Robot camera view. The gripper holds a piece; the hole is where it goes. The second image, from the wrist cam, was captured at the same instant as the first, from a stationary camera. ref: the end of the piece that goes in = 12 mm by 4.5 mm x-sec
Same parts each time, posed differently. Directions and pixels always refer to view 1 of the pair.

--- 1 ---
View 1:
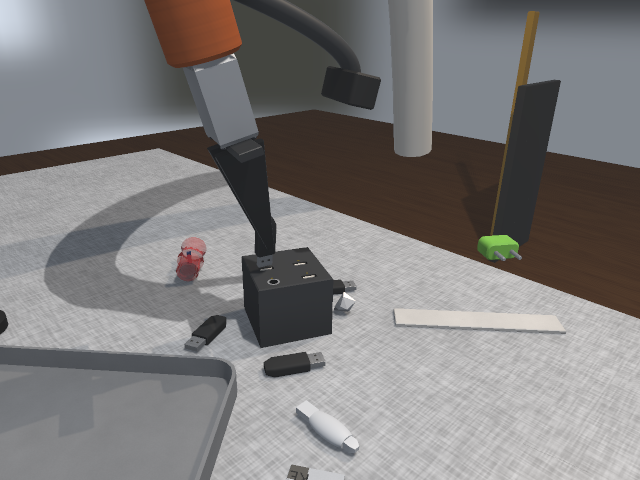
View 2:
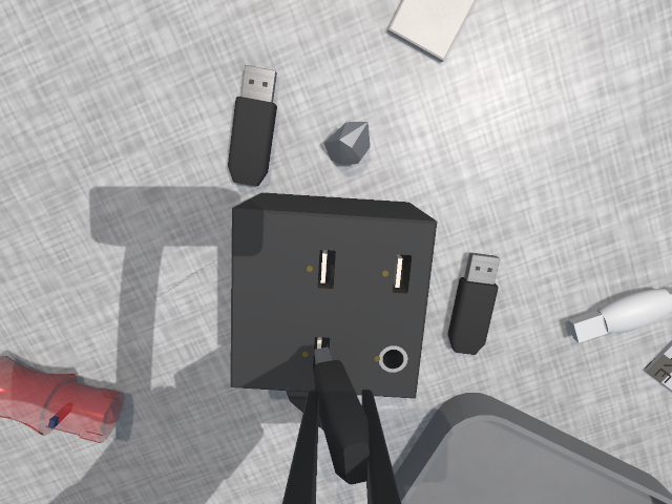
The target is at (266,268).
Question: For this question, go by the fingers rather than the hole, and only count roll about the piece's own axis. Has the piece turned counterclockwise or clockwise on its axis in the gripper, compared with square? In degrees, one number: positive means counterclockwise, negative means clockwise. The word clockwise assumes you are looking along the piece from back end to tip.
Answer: 4
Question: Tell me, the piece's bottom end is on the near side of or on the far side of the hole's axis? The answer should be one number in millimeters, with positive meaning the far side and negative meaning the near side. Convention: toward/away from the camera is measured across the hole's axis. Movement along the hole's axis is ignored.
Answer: -1.0
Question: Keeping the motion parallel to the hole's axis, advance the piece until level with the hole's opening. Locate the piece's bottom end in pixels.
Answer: (264,269)

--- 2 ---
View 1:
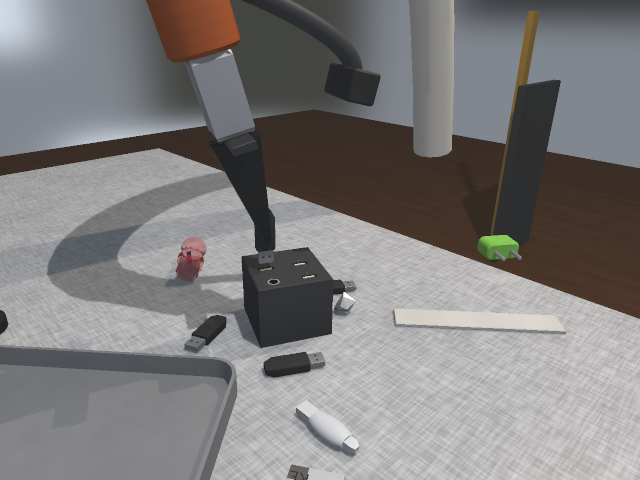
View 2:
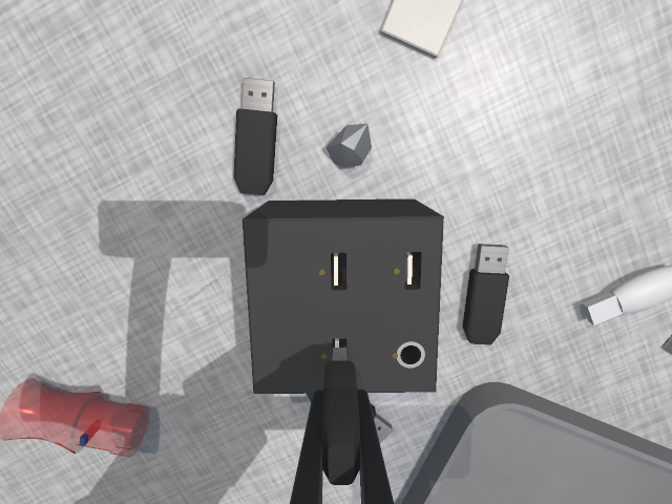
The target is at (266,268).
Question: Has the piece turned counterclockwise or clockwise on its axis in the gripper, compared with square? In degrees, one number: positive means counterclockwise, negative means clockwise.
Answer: 0
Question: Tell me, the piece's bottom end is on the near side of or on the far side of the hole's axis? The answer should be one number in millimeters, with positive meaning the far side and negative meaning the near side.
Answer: 0.0
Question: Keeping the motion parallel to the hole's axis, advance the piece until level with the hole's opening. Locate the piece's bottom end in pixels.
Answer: (266,268)

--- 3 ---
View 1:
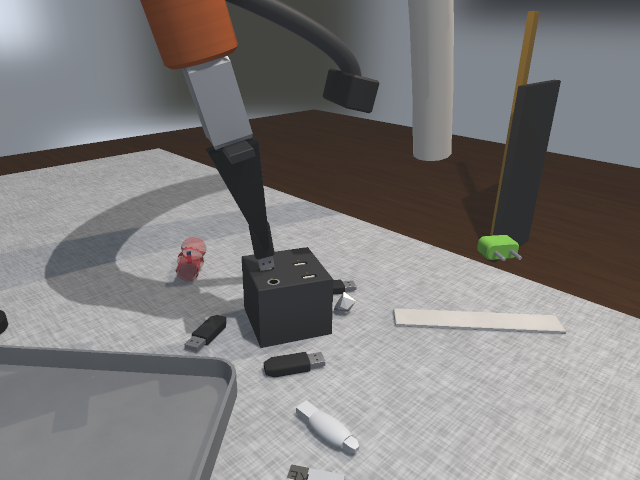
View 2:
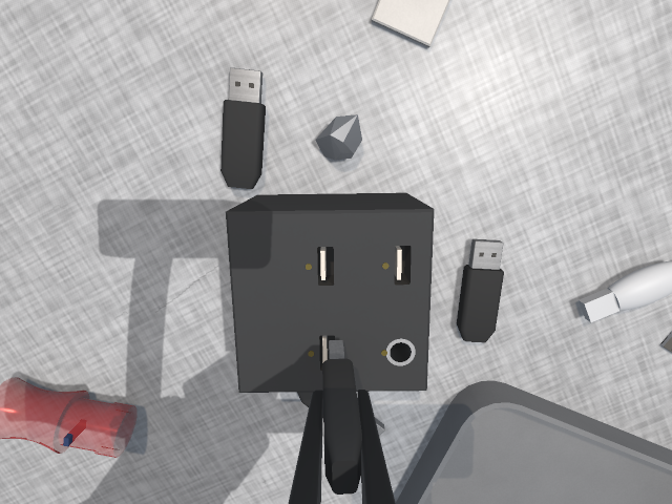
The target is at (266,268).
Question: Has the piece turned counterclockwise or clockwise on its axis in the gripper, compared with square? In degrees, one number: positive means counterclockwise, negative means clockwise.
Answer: 0
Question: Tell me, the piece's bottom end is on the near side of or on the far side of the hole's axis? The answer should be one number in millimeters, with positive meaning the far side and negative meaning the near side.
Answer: -2.7
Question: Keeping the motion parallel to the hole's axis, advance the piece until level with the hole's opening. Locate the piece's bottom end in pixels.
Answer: (267,269)

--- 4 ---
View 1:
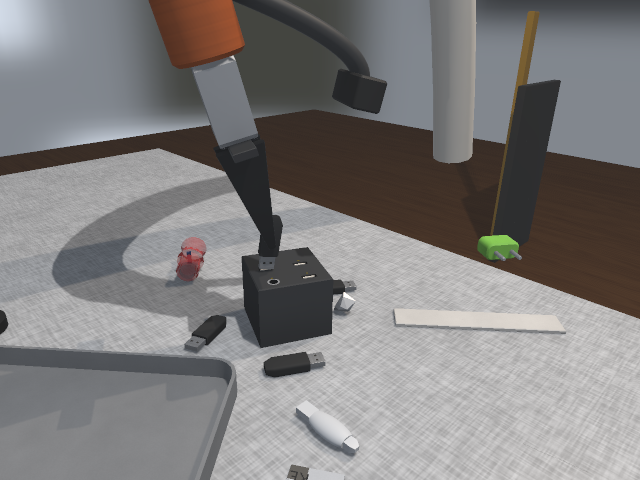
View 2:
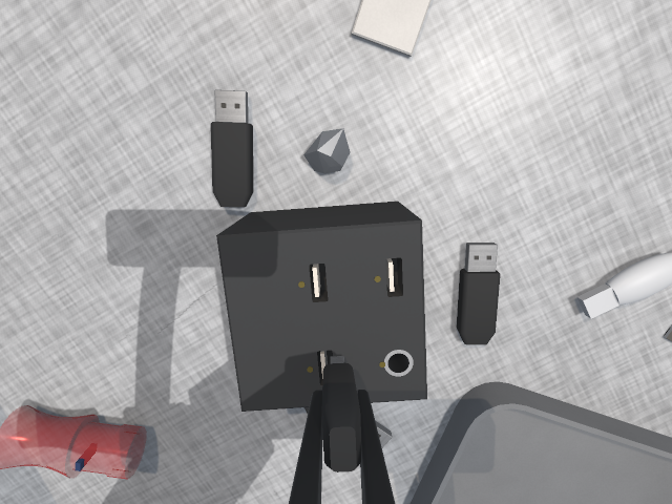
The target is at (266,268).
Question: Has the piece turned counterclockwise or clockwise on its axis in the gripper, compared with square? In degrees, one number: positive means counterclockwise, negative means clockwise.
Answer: 2
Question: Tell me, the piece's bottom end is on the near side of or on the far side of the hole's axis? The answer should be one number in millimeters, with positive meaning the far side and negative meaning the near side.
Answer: -3.9
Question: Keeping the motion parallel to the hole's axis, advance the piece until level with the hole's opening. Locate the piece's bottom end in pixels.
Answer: (266,270)

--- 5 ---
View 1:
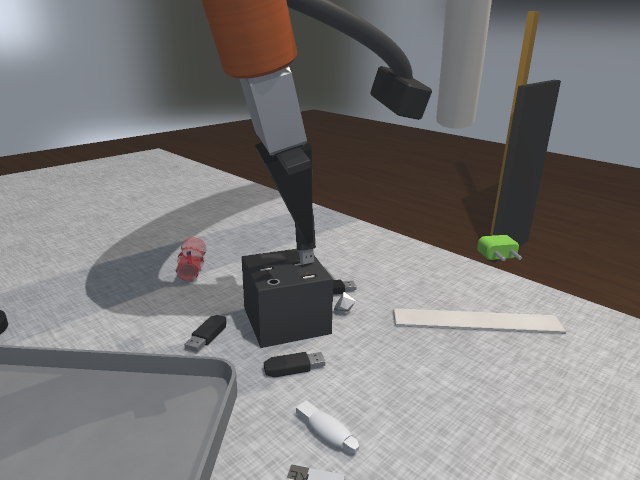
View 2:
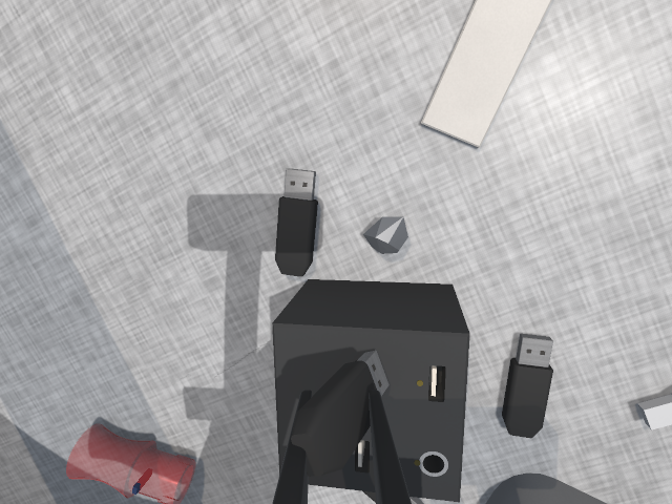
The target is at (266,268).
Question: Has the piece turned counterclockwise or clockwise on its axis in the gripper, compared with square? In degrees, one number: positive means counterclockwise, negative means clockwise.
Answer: 22
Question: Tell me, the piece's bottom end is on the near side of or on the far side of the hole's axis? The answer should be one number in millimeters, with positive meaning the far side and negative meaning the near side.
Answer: 4.7
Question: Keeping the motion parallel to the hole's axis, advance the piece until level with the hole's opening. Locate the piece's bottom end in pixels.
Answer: (307,265)
